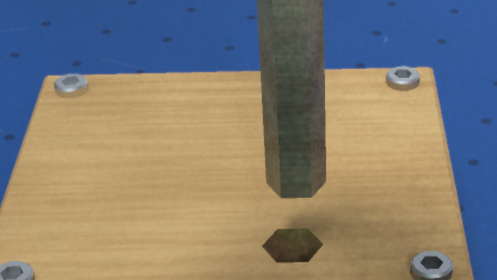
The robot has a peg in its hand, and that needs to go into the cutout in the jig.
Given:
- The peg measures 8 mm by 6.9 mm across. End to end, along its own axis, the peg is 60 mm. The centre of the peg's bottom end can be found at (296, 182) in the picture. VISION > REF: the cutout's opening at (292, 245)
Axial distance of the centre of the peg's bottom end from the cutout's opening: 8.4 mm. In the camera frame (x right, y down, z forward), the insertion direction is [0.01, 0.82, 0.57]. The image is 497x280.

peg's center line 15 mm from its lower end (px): (293, 85)
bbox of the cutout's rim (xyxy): [263, 228, 321, 262]
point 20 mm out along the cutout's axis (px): (287, 120)
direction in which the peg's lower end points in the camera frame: [0.01, 0.82, 0.57]
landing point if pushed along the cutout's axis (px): (298, 232)
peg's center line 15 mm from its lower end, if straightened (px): (293, 85)
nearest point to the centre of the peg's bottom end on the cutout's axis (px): (290, 195)

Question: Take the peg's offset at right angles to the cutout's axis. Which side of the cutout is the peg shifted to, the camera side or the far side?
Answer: The far side, 3 mm.

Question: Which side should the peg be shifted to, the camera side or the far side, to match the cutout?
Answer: The camera side, 3 mm.

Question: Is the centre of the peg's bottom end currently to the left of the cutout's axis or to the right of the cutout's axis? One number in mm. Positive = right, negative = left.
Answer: +1

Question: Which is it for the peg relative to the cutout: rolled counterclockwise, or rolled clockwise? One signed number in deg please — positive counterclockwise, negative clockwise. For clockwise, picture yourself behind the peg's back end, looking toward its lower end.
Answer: 0

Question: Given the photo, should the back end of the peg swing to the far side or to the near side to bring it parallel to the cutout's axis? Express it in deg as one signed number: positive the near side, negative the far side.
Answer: 0

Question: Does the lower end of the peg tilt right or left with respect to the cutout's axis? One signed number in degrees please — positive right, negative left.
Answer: 0
